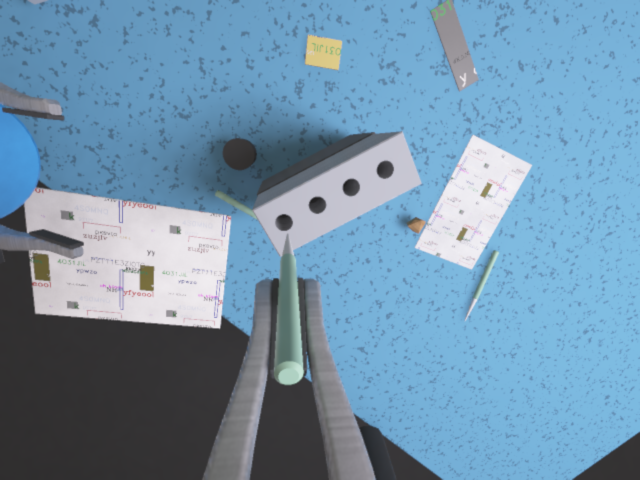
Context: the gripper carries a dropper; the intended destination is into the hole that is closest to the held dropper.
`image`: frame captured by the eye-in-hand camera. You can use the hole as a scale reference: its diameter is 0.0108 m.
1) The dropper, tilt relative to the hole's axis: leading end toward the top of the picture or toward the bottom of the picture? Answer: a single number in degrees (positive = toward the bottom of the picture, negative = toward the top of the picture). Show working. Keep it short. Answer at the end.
Leading end at (287, 234)
50 mm back along its center line: (288, 275)
If it were straight, that would be at (291, 272)
The difference has a component of 2.6 px toward the bottom of the picture
At about 2.41 px/mm, that's 2.6 / 2.41 = 1.1 mm
Its rear end leans asin(1.1 / 50) = 1° that way, so its leading end points toward the top of the picture
Answer: -1
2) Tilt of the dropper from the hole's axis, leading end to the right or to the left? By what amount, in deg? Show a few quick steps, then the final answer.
Leading end at (287, 234)
50 mm back along its center line: (288, 275)
If it were straight, that would be at (291, 272)
The difference has a component of 3.0 px to the left
At about 2.65 px/mm, that's 3.0 / 2.65 = 1.1 mm
Its rear end leans asin(1.1 / 50) = 1° that way, so its leading end points to the right
Answer: Right, 1°
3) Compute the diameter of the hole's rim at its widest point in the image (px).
18 px
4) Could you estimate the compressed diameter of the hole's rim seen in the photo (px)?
17 px
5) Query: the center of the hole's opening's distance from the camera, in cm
18.3 cm
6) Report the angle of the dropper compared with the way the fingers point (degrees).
29°
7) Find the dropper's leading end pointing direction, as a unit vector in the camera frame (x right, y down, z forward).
[-0.10, -0.33, 0.94]
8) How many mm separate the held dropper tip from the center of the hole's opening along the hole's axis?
Hard to tell from nearly end-on: probably 10 to 29 mm. A side view would settle it.
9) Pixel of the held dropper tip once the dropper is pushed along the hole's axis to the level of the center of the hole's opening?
(287, 223)
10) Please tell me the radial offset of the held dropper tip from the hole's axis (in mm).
1.9 mm
